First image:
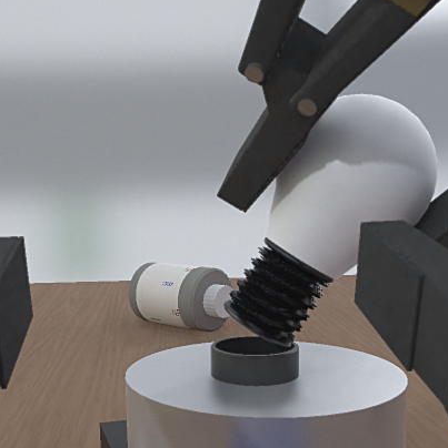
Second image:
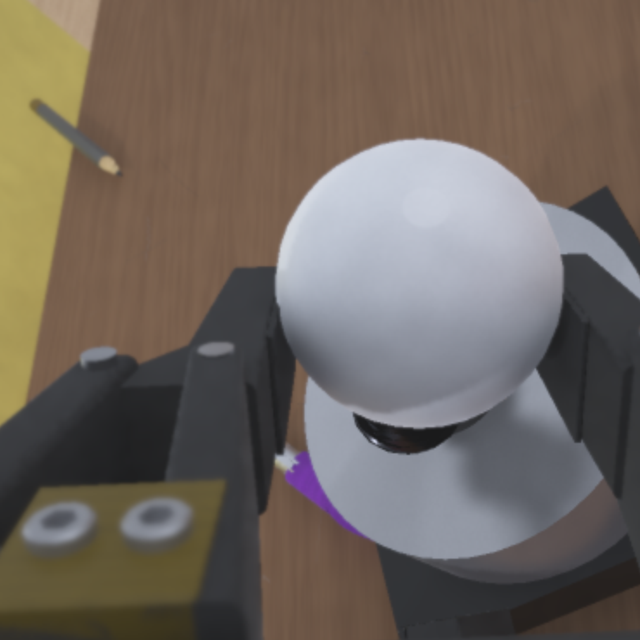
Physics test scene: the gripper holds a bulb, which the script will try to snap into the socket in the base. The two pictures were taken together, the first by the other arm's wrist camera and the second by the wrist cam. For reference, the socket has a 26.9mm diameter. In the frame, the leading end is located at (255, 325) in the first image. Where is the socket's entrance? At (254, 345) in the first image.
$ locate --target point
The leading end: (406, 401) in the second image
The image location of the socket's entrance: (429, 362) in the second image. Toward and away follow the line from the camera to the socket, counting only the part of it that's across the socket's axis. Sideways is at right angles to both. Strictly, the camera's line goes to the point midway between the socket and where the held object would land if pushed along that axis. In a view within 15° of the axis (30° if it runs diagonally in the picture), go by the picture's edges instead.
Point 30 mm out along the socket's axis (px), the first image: (254, 257)
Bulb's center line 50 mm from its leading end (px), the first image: (344, 189)
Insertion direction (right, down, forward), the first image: [0.03, 0.98, 0.17]
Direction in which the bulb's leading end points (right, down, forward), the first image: [-0.50, 0.83, 0.23]
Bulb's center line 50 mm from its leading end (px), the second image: (416, 299)
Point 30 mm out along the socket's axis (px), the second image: (362, 309)
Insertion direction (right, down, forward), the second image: [0.54, 0.39, 0.75]
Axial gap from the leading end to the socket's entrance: 9.7 mm
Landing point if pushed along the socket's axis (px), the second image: (427, 416)
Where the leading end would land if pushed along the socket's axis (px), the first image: (255, 355)

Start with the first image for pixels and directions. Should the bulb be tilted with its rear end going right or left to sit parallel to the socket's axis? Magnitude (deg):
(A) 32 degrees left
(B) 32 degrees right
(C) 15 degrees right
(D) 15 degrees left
A

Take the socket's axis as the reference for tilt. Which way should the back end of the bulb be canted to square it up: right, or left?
It should be canted left.

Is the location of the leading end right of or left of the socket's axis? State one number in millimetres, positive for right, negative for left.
0.4

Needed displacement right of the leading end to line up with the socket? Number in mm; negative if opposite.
-0.4

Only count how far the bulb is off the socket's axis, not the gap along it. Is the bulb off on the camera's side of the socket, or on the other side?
the camera's side

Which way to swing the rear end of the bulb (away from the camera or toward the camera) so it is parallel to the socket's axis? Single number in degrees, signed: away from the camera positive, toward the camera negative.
1

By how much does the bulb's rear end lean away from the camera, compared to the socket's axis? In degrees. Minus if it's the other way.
-1
